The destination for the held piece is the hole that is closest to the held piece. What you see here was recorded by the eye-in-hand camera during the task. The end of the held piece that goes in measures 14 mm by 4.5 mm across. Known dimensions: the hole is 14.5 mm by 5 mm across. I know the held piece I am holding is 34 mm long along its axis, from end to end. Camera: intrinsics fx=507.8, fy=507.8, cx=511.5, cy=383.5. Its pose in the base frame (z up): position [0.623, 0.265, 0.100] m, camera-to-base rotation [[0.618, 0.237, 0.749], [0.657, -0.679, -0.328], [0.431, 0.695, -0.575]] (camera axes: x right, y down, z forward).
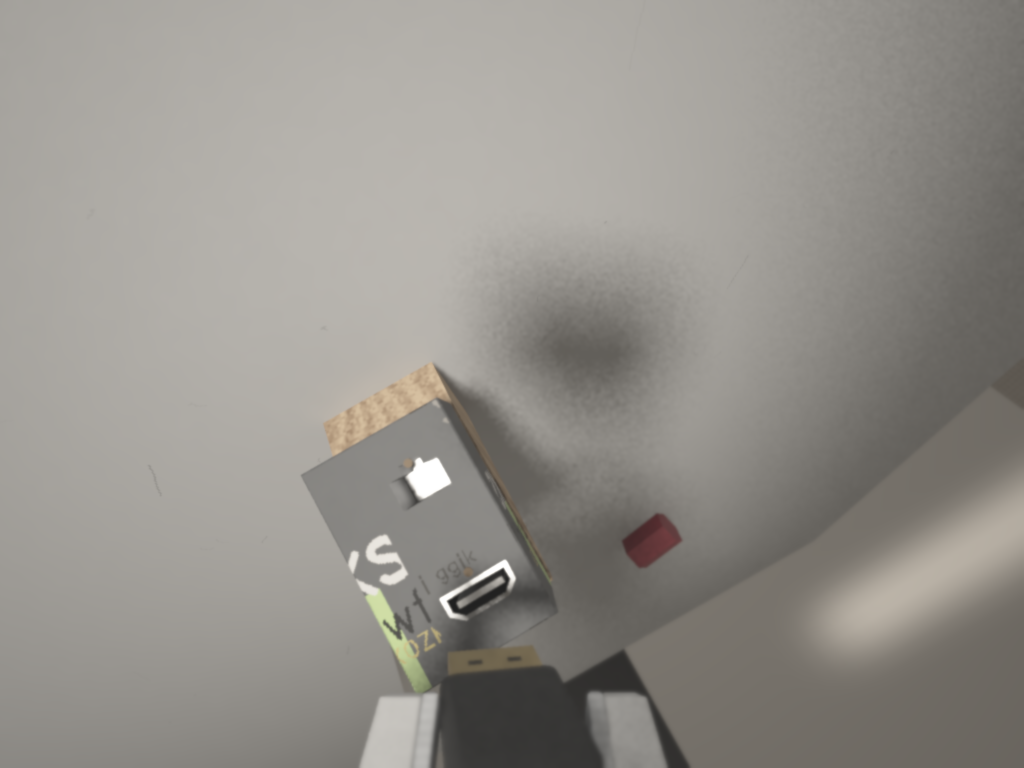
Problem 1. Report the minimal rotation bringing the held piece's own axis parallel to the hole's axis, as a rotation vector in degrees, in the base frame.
[0, -9, 7]

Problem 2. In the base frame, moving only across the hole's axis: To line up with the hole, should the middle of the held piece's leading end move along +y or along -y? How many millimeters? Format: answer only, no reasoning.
0 mm

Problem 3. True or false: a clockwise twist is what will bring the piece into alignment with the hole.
False

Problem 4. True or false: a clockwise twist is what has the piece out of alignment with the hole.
True

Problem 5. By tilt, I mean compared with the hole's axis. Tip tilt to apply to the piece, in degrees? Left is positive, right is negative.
-11.2°

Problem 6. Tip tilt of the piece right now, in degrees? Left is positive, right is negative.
+11.2°

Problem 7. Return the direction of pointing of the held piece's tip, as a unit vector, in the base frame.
[0.63, -0.47, -0.62]

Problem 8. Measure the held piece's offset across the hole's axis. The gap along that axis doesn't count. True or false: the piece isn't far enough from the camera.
False

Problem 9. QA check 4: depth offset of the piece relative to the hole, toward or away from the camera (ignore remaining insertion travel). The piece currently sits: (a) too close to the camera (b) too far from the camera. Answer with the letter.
b

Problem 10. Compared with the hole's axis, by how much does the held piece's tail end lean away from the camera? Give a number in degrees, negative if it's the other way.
1.4
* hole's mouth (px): (480, 593)
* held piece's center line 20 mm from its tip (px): (514, 740)
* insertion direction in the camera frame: [0.00, 0.09, 1.00]
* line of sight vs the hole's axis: 17.3°
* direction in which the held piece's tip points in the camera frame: [-0.19, 0.04, 0.98]
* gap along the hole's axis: 26 mm
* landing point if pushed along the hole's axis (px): (495, 607)
